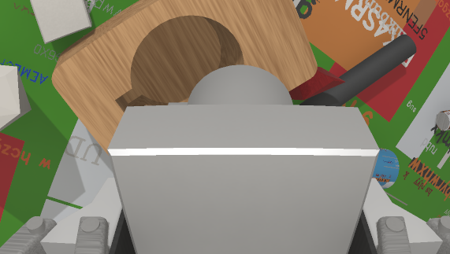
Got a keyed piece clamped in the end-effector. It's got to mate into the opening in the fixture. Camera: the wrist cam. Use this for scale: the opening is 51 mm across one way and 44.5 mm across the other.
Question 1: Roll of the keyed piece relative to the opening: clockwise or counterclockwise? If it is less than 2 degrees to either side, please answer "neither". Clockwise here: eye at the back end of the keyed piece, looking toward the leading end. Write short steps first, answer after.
Across its leading end, its midline runs from (181, 113) to (298, 113)
Matched to the opening, that would run from (188, 133) to (295, 91)
So it's rolled about 25° clockwise
Answer: Clockwise
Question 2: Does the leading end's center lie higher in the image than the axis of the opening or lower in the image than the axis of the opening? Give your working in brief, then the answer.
Leading end at (240, 112), opening at (189, 73)
Gap along the axis ≈ 9.7 mm
Pushed straight in, it lands at (231, 104)
Its miss has a component of 36.5 px down in the image
Scale that way ≈ 2.4 px/mm
Offset = 36.5 / 2.4 = 15.2 mm
Answer: Lower
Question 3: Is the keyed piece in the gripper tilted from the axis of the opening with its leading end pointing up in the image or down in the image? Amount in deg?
Up, 8 degrees
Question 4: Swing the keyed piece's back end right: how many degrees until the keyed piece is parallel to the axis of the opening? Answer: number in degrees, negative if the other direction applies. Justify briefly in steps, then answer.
Leading end at (240, 112)
50 mm back along its center line: (241, 202)
If it were straight, that would be at (303, 177)
The difference has a component of 56.8 px left
At about 3.33 px/mm, that's 56.8 / 3.33 = 17.1 mm
Its back end leans asin(17.1 / 50) = 20° that way, so its leading end points right
Answer: 20
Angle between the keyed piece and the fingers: 0 degrees
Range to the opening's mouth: 14.5 cm
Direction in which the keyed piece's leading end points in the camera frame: [0.00, -0.66, 0.75]
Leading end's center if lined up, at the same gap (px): (195, 79)
